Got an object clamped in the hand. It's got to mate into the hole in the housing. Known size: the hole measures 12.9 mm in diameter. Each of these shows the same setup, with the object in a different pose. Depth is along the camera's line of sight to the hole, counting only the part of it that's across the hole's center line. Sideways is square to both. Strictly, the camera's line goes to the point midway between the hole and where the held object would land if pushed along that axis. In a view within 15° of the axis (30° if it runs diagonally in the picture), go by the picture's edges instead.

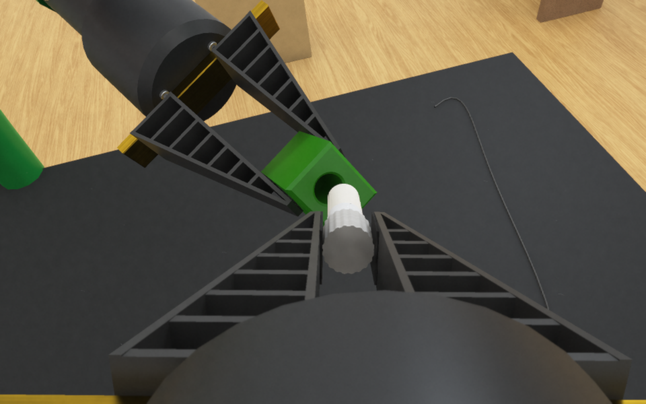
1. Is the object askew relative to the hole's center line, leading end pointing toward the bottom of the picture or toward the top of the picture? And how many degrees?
Up, 14 degrees

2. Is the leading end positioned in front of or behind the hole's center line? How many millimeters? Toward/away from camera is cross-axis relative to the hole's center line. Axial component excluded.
Behind, 2.0 mm

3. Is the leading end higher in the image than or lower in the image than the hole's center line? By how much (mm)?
Lower, 0.3 mm
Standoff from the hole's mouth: 10.4 mm

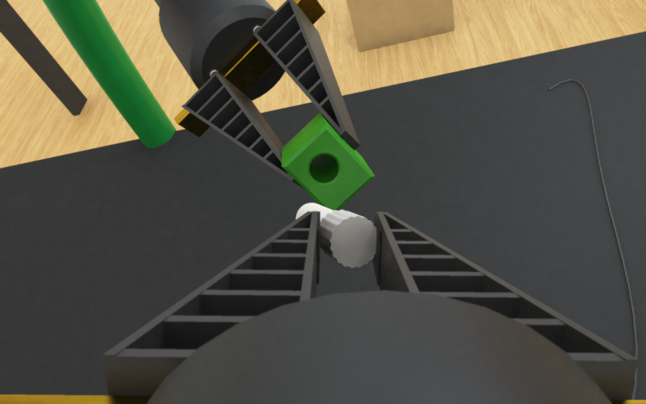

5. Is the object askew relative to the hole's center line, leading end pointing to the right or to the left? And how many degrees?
Left, 14 degrees

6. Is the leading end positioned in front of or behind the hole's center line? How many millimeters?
Behind, 11.5 mm

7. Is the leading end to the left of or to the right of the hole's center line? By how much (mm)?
Left, 9.6 mm

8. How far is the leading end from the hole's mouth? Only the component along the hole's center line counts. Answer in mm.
Unclear when looking along the axis: probably 21 to 43 mm. A side view would settle it.

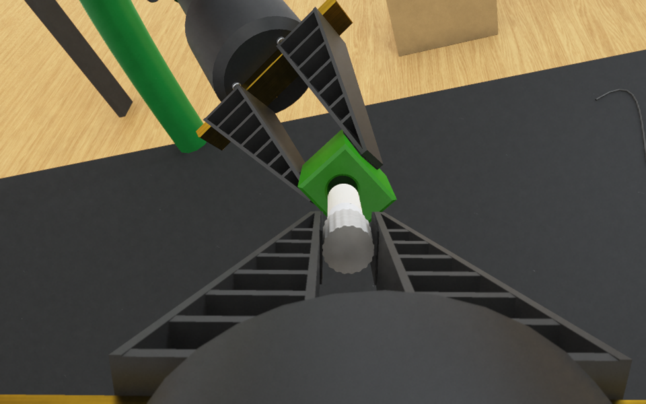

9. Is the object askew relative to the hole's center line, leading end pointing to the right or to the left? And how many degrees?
0 degrees

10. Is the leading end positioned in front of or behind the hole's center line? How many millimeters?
0.0 mm

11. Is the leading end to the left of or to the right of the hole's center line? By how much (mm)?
0.0 mm
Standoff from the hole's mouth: 9.6 mm

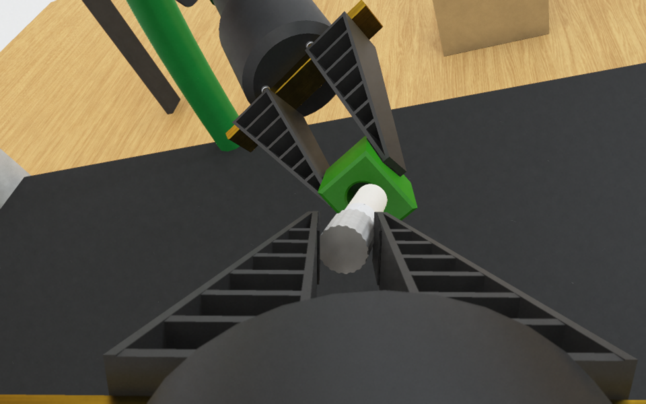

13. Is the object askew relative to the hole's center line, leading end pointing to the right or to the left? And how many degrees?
Right, 9 degrees

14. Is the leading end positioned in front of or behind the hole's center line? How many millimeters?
In front, 2.6 mm

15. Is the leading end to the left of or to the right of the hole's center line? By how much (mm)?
Right, 3.7 mm
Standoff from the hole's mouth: 8.5 mm

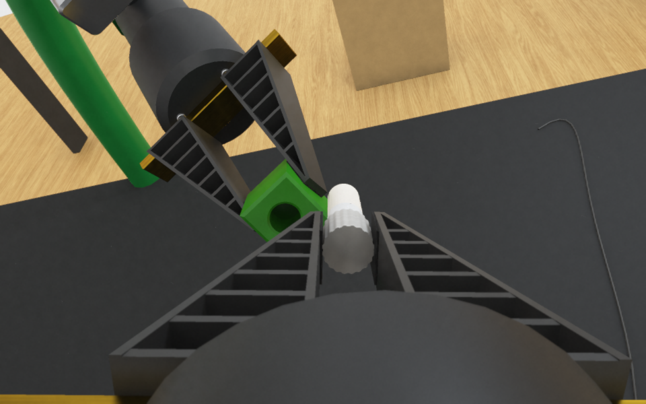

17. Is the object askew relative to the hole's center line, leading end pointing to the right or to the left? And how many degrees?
Right, 5 degrees

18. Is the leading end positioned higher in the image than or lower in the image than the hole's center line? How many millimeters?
Higher, 10.2 mm

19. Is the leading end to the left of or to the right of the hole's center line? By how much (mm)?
Right, 23.0 mm
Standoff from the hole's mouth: 7.9 mm

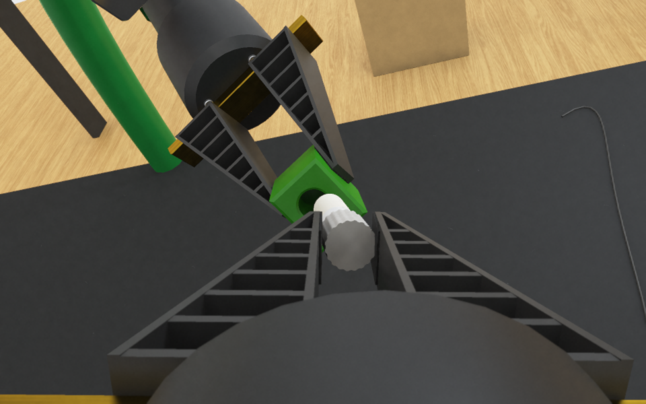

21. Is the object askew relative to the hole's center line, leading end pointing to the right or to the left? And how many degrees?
Left, 5 degrees

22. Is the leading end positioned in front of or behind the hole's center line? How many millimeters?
In front, 0.6 mm

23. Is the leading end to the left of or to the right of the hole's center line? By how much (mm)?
Right, 5.9 mm
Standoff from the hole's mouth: 10.4 mm

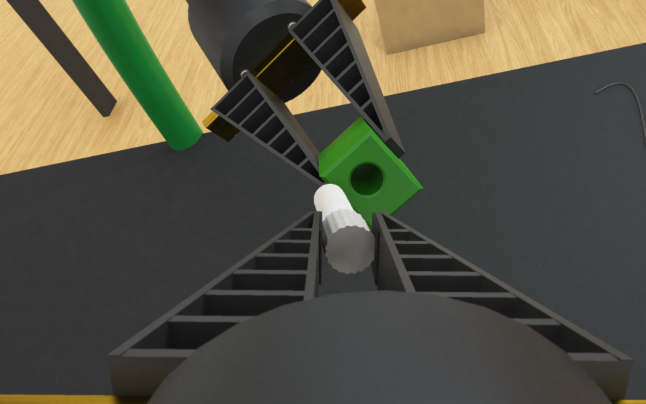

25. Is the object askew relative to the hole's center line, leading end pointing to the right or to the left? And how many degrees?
Left, 5 degrees

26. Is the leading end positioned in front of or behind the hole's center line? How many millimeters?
Behind, 3.2 mm

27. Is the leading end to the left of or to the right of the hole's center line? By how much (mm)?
Left, 16.1 mm
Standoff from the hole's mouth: 0.7 mm

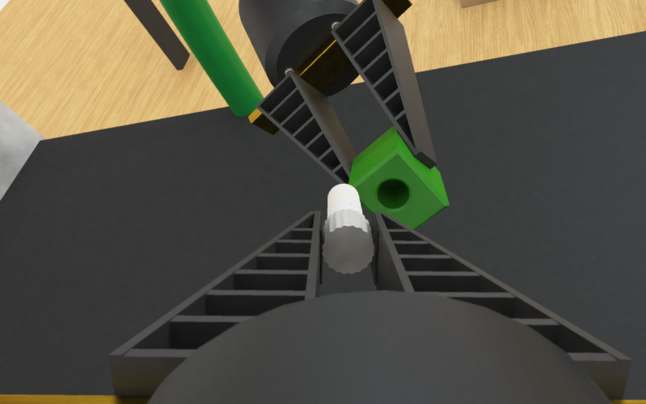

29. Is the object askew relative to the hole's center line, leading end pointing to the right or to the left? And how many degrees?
Left, 6 degrees

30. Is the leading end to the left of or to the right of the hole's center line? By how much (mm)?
Left, 19.5 mm
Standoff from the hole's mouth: 6.6 mm
